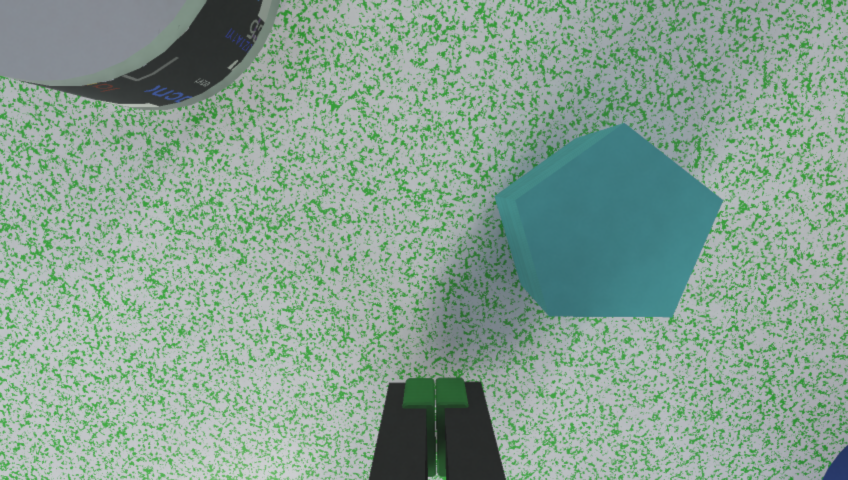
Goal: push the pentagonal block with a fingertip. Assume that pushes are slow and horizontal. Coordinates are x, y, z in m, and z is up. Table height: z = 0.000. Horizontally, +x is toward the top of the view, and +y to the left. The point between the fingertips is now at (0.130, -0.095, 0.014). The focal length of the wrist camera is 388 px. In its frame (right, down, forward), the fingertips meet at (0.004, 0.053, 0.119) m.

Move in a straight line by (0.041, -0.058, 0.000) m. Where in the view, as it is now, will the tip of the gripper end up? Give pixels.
(635, 280)

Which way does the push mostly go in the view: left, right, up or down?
right

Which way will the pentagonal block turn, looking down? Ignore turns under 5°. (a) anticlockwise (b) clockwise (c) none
a

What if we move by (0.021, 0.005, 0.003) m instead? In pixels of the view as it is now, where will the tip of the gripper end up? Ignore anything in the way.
(419, 350)

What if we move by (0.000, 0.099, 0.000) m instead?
(117, 407)

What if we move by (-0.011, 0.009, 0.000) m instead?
(405, 442)
